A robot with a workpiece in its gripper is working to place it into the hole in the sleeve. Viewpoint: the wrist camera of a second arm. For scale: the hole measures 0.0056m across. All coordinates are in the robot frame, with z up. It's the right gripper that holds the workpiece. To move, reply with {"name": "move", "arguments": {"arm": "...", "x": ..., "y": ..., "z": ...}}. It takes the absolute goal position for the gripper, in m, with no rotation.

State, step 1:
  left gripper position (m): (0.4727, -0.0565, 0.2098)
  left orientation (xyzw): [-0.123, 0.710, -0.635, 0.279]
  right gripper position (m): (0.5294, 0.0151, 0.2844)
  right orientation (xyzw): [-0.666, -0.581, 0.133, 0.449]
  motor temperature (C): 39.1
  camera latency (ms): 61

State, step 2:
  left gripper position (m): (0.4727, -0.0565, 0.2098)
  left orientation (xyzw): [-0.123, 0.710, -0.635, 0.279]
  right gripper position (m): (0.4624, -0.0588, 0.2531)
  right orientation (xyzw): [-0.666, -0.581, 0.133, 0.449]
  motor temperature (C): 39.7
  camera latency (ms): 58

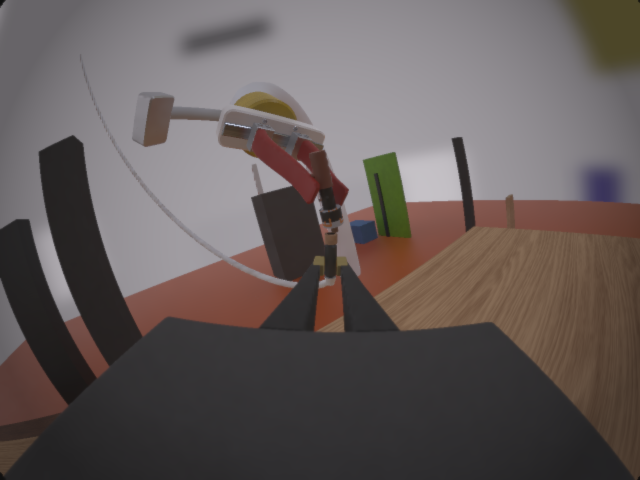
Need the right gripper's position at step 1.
(0.5294, 0.0151, 0.2844)
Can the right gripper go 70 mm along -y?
{"name": "move", "arguments": {"arm": "right", "x": 0.4624, "y": -0.1288, "z": 0.2531}}
